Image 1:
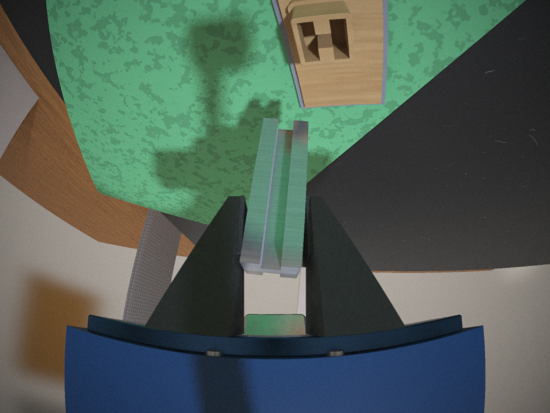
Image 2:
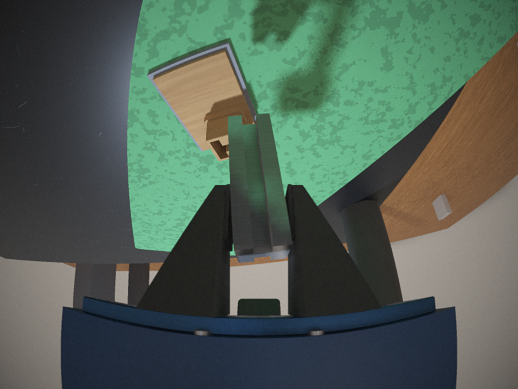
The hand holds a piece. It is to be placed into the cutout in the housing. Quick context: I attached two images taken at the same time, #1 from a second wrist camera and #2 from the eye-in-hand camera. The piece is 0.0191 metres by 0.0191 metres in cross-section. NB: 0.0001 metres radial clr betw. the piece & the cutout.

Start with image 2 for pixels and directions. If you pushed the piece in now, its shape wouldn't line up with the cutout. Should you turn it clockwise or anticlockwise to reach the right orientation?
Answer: Turn it anticlockwise.
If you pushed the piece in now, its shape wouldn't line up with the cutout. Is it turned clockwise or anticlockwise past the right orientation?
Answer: It's turned clockwise past it.
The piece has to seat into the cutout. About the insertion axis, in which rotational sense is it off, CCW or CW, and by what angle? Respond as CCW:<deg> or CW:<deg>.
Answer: CW:14.4
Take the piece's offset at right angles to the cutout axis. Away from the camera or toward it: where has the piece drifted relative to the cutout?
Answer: Toward it
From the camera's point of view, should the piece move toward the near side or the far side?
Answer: Toward the far side.
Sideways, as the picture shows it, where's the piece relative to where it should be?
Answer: Too far right
